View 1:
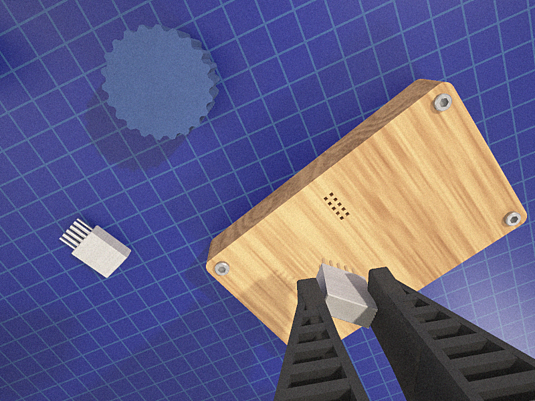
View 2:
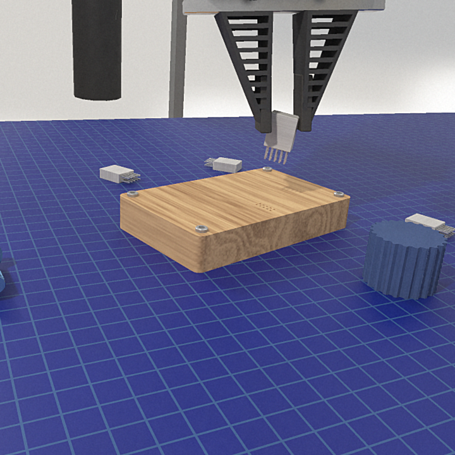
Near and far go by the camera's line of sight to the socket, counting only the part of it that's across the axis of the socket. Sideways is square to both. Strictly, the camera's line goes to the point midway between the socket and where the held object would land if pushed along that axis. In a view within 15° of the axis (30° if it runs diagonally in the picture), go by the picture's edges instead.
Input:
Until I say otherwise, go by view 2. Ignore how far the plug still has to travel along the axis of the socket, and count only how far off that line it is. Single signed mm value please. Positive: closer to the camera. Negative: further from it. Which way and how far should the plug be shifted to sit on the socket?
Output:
13
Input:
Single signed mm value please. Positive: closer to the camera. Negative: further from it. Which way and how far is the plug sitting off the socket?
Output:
-13
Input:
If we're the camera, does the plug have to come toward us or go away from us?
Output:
toward us
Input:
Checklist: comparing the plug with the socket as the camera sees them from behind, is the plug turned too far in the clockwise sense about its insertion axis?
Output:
No
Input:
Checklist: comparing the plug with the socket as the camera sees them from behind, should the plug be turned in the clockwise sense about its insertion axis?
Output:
Yes
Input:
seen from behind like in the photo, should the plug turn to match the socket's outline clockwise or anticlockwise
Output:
clockwise
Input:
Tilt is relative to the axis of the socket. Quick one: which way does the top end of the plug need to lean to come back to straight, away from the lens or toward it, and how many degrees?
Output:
Away from the lens, 4.9°
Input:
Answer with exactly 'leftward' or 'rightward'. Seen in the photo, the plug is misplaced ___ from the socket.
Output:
rightward
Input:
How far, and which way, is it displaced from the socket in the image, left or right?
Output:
2 mm right
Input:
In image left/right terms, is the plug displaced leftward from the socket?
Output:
No
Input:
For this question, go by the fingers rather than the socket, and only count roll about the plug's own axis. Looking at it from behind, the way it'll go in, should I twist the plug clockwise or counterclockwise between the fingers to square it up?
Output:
counterclockwise
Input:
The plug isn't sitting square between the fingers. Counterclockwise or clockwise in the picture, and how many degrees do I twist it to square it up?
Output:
Counterclockwise, 24.1°
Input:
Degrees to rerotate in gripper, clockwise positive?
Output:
-24.1°
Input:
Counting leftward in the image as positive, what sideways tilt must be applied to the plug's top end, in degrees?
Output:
7.0°
